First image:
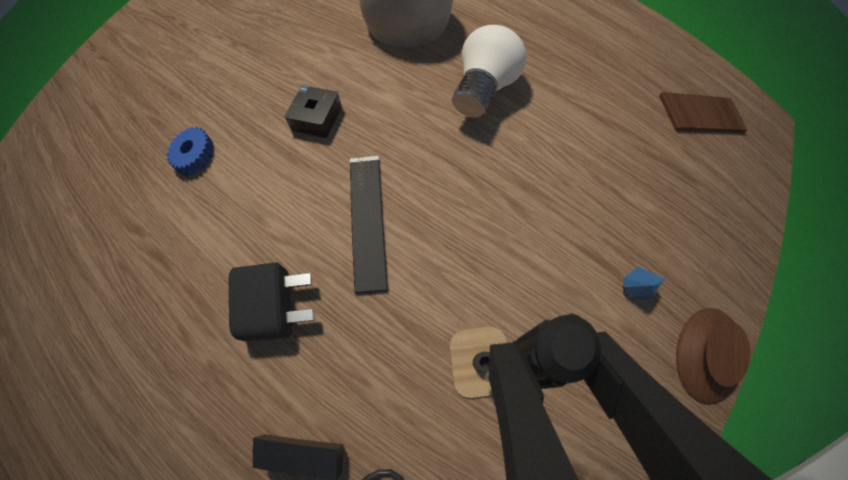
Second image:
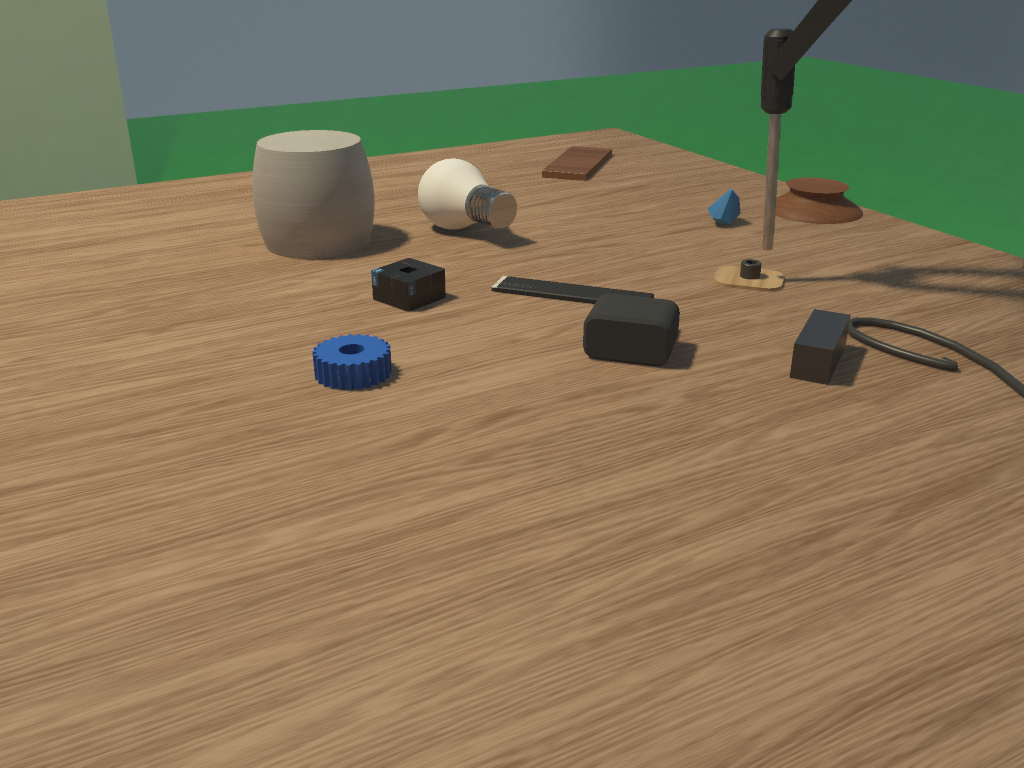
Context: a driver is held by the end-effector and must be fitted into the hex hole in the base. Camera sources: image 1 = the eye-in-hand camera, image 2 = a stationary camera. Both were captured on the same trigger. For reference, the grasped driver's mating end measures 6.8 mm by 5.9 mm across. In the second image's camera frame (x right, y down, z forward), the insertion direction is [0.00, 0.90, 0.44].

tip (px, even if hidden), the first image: x=490, y=376
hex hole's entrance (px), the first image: x=485, y=361
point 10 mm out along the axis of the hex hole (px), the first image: x=487, y=361
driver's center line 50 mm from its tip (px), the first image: x=509, y=370
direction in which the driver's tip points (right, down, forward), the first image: [0.00, 0.38, 0.92]
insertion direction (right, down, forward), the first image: [-0.01, 0.33, 0.94]
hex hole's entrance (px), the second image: x=751, y=262
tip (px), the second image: x=767, y=249
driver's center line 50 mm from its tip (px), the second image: x=772, y=168
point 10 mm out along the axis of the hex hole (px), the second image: x=753, y=246
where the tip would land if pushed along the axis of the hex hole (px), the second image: x=765, y=263
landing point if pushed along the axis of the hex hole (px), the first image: x=487, y=376

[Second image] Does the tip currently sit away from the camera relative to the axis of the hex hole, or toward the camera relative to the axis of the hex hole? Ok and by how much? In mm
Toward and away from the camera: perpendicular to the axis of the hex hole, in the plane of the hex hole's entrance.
0 mm

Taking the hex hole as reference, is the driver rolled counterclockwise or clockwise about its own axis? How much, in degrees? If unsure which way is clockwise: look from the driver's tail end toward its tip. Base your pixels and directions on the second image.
clockwise, 2°

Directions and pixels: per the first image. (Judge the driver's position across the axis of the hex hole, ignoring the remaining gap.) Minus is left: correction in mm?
-1 mm

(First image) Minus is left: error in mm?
1 mm
